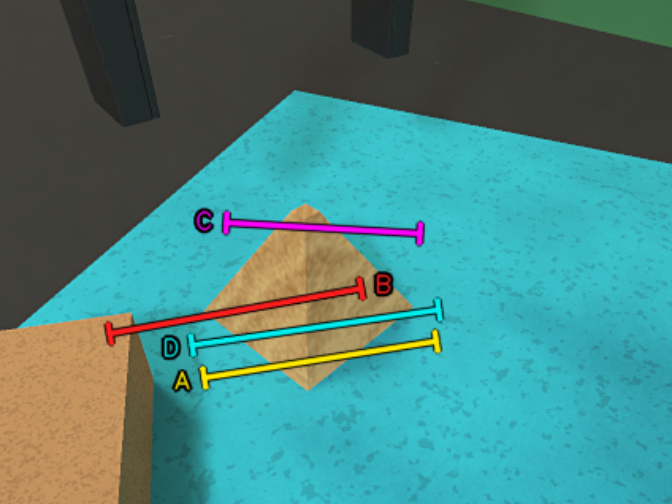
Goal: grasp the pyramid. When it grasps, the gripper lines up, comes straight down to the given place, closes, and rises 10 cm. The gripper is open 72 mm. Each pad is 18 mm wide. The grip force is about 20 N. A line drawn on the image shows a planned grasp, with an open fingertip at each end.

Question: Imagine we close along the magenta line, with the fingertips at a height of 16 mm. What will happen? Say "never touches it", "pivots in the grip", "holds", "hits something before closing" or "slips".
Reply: slips
